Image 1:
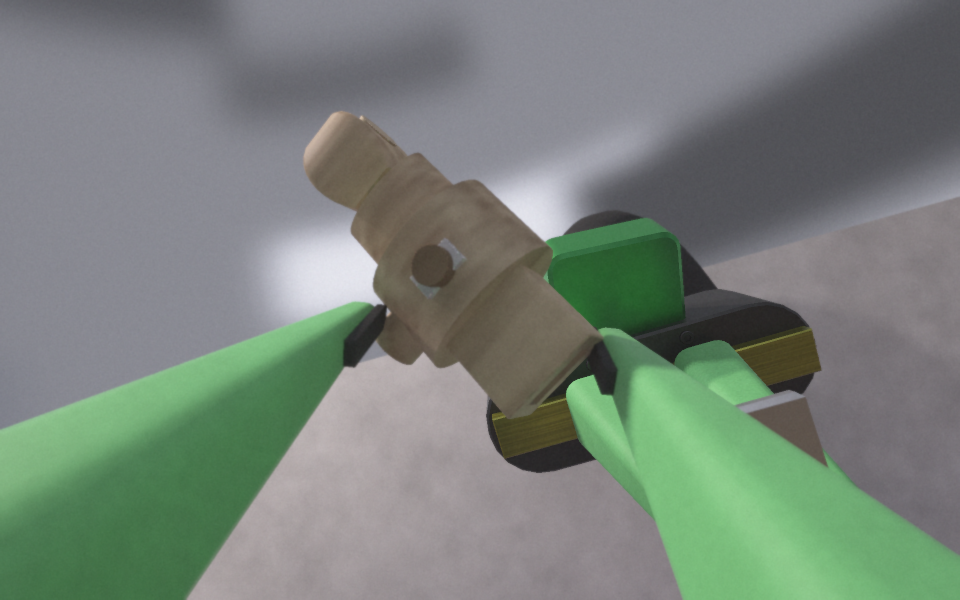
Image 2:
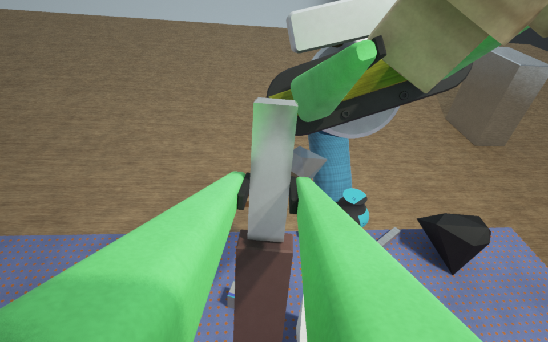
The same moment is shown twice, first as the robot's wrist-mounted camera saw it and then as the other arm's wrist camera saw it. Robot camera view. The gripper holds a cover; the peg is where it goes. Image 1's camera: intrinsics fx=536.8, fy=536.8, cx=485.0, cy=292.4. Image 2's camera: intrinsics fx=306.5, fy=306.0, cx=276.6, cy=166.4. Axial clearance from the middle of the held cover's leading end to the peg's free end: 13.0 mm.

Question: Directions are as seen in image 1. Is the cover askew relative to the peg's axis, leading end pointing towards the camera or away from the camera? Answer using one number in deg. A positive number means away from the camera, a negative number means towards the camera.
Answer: -15

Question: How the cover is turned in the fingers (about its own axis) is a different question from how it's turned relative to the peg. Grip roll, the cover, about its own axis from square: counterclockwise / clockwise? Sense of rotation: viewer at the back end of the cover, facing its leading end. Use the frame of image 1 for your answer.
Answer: Clockwise

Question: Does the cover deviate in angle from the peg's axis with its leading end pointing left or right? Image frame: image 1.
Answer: Right

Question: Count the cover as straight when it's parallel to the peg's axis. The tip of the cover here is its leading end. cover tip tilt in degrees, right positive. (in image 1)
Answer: 29

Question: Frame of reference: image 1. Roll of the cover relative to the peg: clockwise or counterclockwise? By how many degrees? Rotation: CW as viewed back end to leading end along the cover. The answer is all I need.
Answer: 14° clockwise

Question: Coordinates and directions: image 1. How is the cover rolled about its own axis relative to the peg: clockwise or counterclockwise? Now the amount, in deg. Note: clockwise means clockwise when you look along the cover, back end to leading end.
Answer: 14° clockwise

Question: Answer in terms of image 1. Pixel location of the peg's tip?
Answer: (759, 399)

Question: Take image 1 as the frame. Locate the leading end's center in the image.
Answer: (558, 377)

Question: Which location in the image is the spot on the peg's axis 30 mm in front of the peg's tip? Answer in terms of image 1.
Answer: (707, 236)

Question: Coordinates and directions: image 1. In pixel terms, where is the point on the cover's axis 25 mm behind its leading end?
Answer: (472, 286)

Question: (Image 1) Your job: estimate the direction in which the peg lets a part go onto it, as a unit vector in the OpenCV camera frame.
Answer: [0.28, 0.96, -0.05]

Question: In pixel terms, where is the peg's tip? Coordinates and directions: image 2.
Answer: (276, 99)

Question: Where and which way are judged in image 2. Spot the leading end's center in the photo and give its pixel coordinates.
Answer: (396, 64)

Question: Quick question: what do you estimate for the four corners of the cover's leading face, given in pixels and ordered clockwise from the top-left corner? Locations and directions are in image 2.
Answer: (368, 36), (424, 80), (426, 95), (363, 45)

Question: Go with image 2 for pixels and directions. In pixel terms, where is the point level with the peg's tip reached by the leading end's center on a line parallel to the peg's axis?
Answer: (385, 109)

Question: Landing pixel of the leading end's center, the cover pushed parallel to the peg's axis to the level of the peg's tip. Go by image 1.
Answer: (579, 447)
